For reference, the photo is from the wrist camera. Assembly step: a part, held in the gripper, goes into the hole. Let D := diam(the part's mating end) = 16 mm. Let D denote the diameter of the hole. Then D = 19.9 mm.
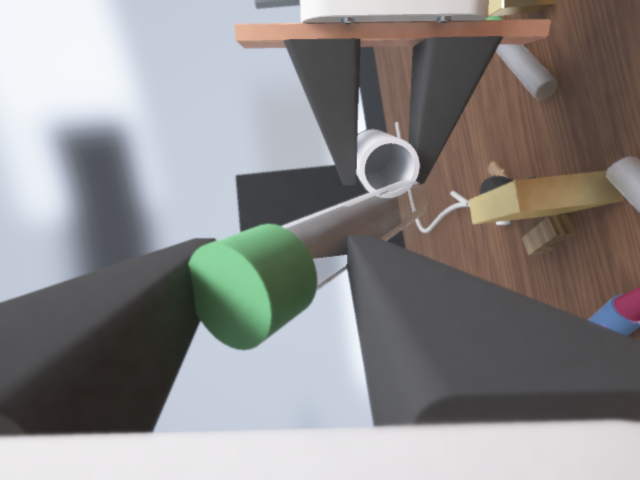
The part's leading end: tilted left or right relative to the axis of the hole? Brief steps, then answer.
Leading end at (408, 199)
50 mm back along its center line: (352, 229)
If it were straight, that would be at (456, 247)
The difference has a component of 97.1 px left
At about 3.66 px/mm, that's 97.1 / 3.66 = 26.5 mm
Its rear end leans asin(26.5 / 50) = 32° that way, so its leading end points right
Final answer: right
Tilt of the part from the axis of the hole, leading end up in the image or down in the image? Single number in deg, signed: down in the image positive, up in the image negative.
3
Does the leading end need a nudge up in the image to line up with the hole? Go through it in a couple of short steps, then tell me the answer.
Leading end at (408, 199), hole at (389, 168)
Gap along the axis ≈ 6.1 mm
Pushed straight in, it lands at (404, 195)
Its miss has a component of 27.3 px down in the image
Scale that way ≈ 2.45 px/mm
Offset = 27.3 / 2.45 = 11.1 mm
Final answer: yes
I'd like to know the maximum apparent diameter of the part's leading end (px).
36 px
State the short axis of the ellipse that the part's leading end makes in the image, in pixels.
35 px
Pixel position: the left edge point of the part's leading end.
(391, 197)
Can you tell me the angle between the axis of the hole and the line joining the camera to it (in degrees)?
15°
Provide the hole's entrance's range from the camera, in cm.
14.7 cm
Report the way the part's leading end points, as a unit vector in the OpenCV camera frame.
[0.52, -0.26, 0.82]
